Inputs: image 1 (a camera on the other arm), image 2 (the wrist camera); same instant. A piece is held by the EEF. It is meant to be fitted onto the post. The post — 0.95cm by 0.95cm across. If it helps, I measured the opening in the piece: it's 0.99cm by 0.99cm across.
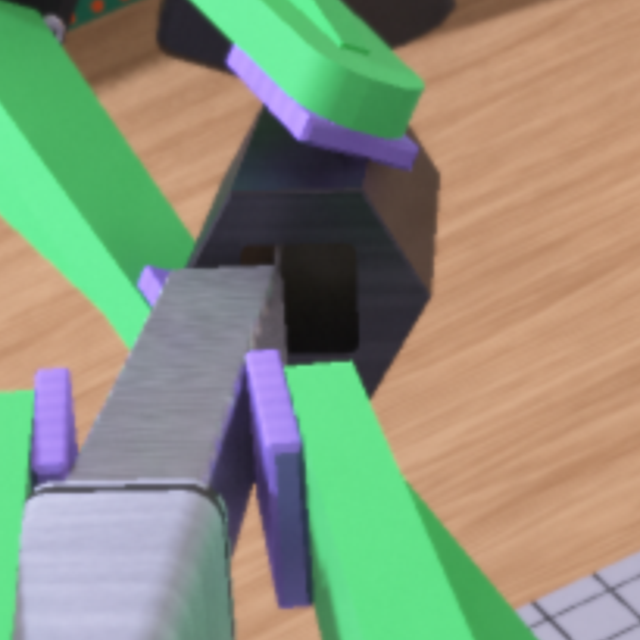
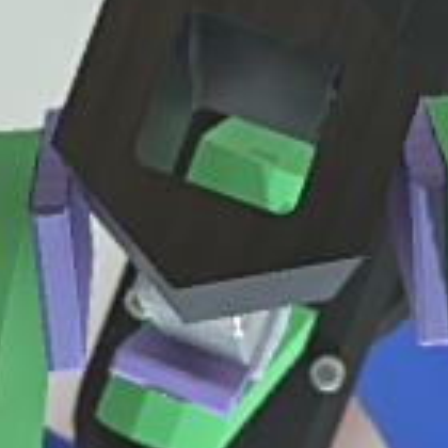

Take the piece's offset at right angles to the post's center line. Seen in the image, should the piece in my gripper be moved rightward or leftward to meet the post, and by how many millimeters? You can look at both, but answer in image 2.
Leftward, 2.1 mm
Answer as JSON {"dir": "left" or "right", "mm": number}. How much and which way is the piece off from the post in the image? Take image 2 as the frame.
{"dir": "right", "mm": 2.1}
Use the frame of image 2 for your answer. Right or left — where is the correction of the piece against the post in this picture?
Left
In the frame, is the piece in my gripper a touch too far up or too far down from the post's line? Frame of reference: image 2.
up
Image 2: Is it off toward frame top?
Yes
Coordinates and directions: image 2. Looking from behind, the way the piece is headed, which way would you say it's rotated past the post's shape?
Counterclockwise.
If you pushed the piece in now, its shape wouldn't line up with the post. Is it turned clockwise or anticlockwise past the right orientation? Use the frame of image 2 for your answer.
It's turned anticlockwise past it.
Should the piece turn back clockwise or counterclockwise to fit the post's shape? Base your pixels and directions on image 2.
clockwise
